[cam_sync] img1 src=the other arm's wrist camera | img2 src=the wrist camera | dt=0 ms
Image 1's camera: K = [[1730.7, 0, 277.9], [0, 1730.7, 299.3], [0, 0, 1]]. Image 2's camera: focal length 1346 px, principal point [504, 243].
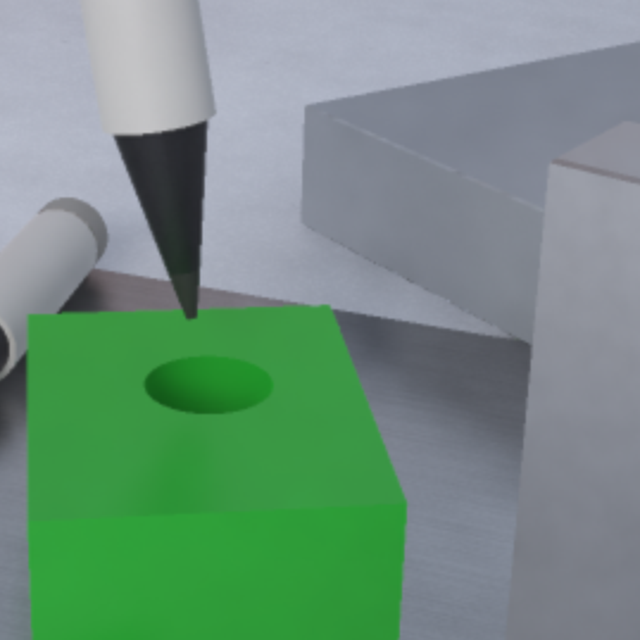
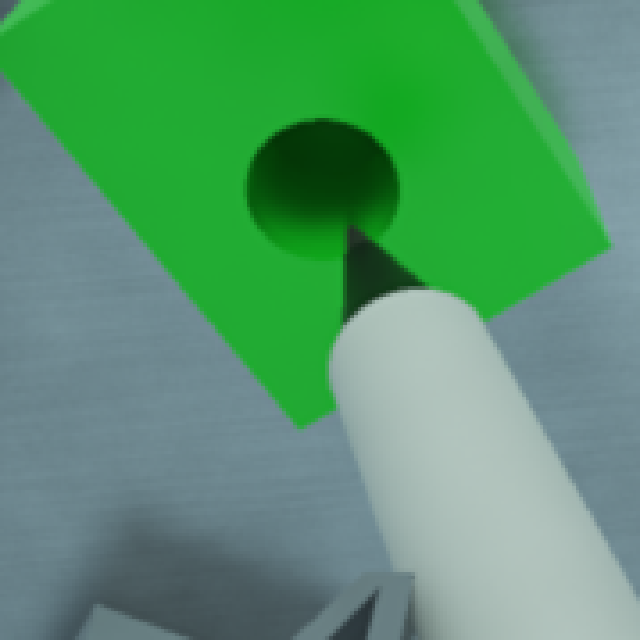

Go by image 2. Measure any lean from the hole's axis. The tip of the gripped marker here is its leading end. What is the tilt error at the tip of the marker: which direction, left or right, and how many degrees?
Left, 12°

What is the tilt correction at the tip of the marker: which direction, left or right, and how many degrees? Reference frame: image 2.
Right, 12°

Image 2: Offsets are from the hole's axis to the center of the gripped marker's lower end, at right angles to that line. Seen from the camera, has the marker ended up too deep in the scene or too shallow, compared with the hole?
Too deep

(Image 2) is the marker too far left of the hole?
no

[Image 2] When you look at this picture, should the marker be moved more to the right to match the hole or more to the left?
left

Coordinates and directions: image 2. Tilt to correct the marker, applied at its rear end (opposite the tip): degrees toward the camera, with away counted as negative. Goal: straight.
2°
